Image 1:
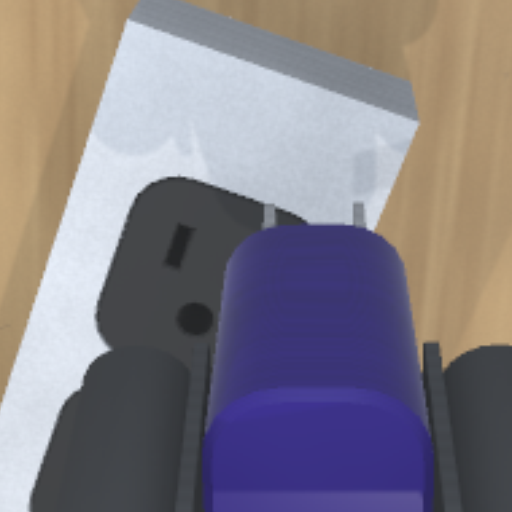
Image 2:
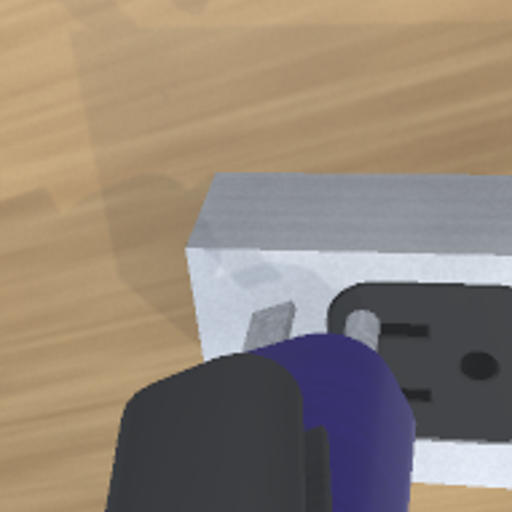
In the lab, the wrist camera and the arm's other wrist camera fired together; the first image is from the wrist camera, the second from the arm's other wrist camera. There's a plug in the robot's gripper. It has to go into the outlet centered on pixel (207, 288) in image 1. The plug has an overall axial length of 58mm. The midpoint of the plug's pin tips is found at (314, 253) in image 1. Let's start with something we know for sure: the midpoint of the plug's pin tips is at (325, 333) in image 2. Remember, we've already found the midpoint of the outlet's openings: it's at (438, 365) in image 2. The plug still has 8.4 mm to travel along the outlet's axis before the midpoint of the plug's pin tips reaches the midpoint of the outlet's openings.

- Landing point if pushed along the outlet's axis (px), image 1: (315, 230)
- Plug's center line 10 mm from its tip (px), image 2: (317, 376)
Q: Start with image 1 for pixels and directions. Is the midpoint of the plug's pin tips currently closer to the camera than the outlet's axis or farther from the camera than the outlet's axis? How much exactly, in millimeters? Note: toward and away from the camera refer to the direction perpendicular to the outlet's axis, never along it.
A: 12 mm closer
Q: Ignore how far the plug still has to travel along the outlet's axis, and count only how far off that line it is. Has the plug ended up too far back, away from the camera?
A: No
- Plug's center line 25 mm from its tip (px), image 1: (315, 338)
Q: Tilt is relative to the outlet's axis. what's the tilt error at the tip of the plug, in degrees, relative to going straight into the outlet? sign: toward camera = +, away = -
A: +2°
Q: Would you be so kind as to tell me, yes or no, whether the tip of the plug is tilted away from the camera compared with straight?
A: No
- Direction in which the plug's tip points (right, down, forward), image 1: [0.05, -0.37, 0.93]
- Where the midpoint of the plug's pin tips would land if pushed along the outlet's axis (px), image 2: (333, 297)
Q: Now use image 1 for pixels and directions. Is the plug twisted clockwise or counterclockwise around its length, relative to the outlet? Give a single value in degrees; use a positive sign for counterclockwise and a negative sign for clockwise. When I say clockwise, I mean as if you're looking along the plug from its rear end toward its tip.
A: 21
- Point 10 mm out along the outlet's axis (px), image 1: (201, 317)
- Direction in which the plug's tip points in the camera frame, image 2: [0.18, -0.56, 0.81]
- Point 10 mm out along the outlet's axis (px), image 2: (433, 410)
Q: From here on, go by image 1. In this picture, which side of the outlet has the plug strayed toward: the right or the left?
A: It has strayed toward the right.
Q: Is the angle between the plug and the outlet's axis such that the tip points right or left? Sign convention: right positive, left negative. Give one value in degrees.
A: -1
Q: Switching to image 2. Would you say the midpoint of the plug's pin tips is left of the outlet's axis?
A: Yes
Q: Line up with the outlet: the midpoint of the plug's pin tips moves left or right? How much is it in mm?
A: 17 mm right
